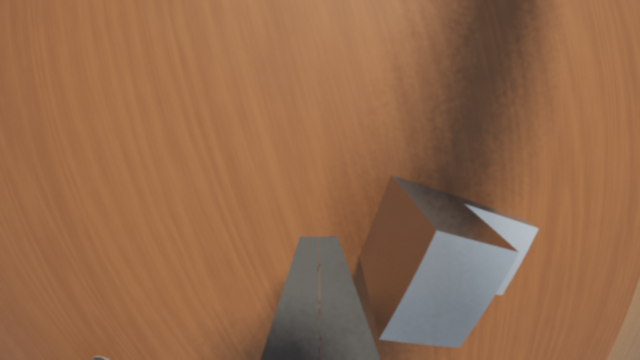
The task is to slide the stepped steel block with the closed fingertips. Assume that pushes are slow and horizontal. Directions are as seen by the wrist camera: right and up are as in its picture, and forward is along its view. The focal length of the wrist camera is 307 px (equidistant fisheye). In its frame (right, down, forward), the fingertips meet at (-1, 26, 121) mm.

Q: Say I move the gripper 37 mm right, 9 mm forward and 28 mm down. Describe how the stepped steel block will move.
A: It slides, and turns counterclockwise by about 20° (seen from above).
